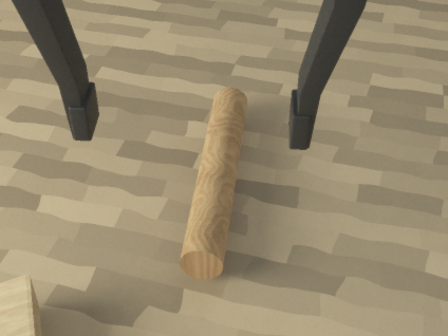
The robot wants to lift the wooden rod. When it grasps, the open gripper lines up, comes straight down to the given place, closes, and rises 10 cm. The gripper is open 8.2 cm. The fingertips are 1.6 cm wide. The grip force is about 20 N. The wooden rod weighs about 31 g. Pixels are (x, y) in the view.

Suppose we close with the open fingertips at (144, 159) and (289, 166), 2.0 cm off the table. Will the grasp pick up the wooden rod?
No.
